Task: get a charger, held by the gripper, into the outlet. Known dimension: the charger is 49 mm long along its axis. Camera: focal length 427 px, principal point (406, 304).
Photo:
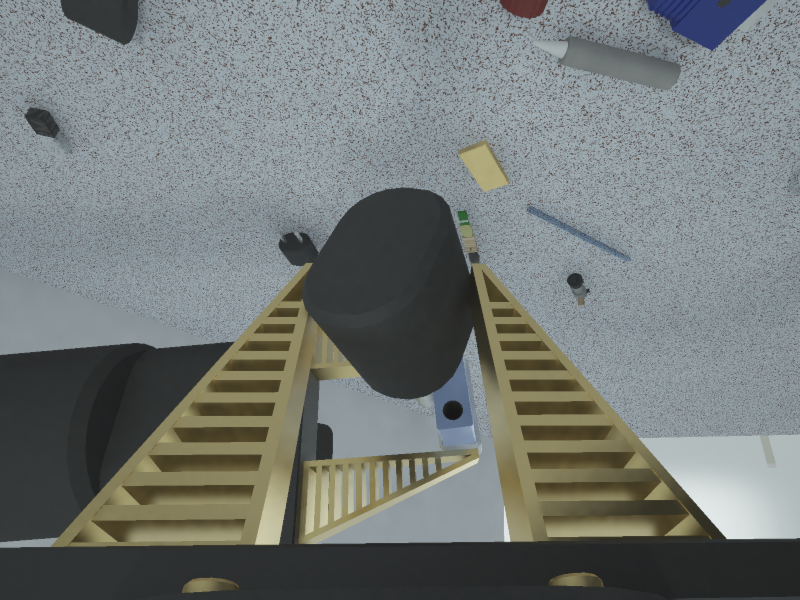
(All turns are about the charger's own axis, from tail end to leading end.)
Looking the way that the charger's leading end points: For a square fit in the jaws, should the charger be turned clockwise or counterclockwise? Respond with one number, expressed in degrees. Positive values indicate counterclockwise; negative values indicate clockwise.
24
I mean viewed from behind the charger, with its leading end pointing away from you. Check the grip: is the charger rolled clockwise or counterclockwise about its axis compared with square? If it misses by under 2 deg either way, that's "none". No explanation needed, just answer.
clockwise
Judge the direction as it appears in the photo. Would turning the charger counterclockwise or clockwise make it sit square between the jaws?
counterclockwise
